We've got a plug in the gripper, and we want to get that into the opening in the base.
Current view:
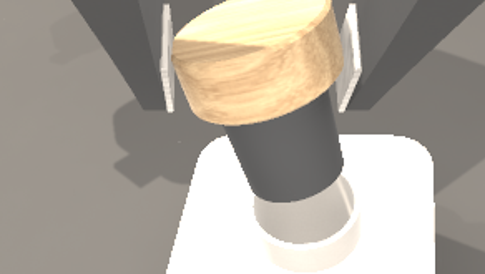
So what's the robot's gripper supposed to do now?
Tilt the plug's upper end 7.7° right and 14.9° towards the camera, pivoting on its tip. Move the plug 1 mm right and 3 mm towards the camera. Then push it straight in.
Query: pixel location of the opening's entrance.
(302,201)
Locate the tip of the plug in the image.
(295,170)
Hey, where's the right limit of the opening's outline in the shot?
(353,194)
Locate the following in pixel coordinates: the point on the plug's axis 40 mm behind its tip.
(252,40)
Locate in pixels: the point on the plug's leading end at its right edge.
(343,158)
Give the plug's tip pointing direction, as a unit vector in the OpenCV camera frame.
[0.33, 0.77, 0.55]
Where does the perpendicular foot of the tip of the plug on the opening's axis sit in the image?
(299,177)
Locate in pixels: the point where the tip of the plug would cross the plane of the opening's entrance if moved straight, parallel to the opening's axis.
(299,194)
